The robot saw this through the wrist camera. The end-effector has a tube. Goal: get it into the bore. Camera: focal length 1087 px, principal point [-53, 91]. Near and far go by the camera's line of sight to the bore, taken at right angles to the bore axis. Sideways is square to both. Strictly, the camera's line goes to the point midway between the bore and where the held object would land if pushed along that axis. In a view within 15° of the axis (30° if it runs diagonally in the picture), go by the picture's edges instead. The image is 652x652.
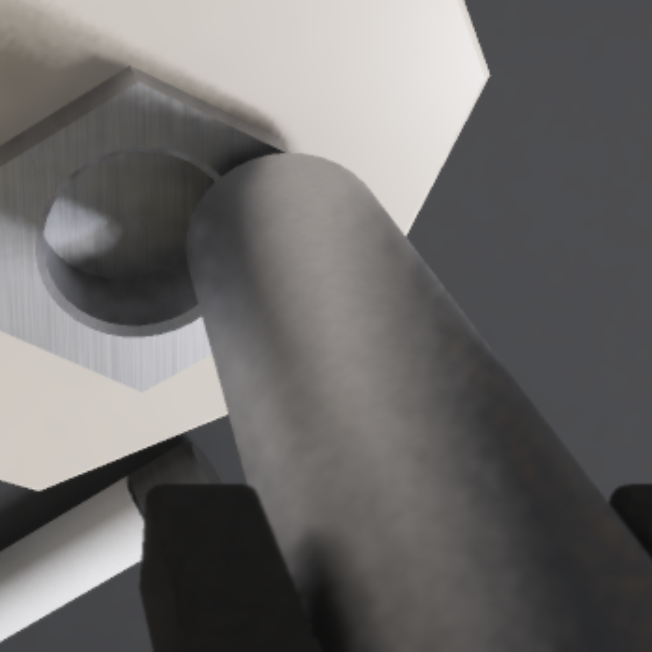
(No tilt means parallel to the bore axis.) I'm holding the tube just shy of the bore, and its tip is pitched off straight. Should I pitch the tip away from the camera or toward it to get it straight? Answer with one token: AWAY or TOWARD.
TOWARD
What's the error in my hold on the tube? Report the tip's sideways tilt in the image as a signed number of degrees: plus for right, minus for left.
4°
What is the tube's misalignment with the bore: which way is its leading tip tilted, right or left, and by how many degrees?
Right, 4 degrees
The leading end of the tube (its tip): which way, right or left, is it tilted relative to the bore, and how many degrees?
Right, 4°
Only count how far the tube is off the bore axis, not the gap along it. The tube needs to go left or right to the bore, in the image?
Left
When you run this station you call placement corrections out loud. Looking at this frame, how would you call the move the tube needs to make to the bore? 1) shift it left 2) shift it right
1
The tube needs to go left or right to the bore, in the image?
Left
